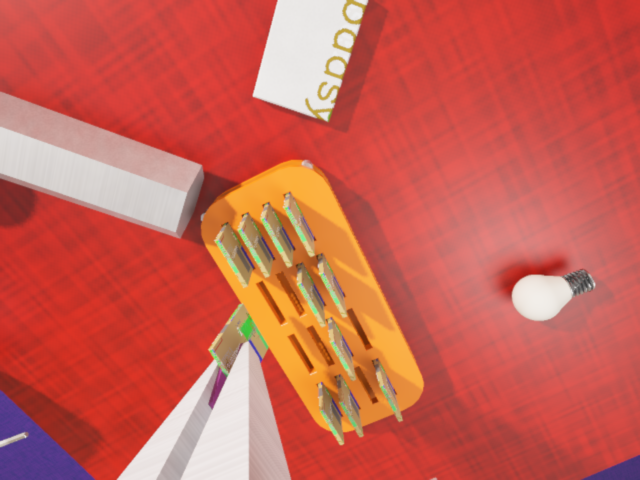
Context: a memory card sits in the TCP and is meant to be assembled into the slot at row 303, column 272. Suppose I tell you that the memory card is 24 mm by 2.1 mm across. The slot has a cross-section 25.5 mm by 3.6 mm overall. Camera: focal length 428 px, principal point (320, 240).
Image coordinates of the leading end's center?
(254, 325)

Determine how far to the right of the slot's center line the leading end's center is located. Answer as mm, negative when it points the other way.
-6

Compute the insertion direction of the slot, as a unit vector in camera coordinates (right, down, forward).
[-0.03, -0.34, 0.94]

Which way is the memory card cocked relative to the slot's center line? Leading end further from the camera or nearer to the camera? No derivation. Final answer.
nearer

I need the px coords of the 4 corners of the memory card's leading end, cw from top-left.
(239, 304), (243, 303), (269, 346), (265, 347)

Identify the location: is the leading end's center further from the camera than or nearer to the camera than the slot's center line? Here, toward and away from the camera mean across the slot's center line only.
further

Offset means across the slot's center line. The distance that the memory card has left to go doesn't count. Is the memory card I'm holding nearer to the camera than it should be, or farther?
It's farther than it should be.

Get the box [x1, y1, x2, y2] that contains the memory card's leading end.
[239, 303, 269, 347]

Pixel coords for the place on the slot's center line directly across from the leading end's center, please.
(269, 321)

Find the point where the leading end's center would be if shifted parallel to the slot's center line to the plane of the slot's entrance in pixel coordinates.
(258, 307)

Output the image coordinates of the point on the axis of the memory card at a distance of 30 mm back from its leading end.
(228, 370)

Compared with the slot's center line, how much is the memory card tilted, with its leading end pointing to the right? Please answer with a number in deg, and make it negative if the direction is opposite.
12

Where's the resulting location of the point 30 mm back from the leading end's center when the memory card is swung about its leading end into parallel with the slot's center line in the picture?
(245, 367)

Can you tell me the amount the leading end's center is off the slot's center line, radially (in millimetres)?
7 mm
